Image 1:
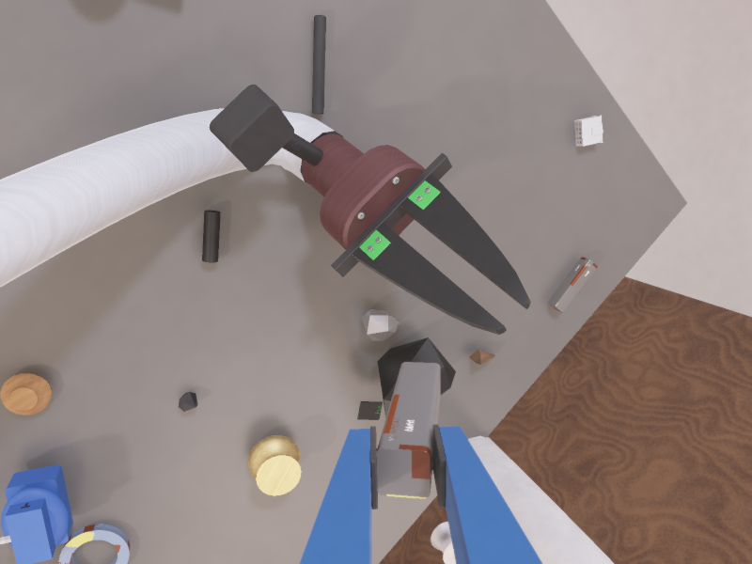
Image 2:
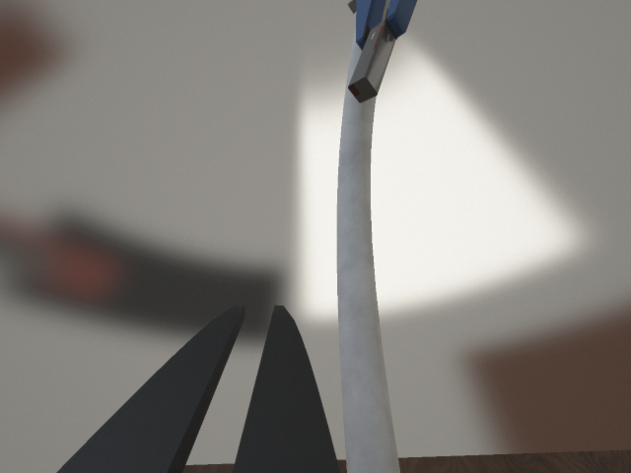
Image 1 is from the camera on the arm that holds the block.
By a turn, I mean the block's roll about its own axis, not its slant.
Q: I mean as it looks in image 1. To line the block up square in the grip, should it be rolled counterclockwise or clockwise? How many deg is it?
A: 0.1° counterclockwise
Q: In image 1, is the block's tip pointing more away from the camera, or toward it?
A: Away
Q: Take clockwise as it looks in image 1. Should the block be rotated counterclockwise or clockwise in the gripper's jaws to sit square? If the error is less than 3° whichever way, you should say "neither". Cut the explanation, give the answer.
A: neither
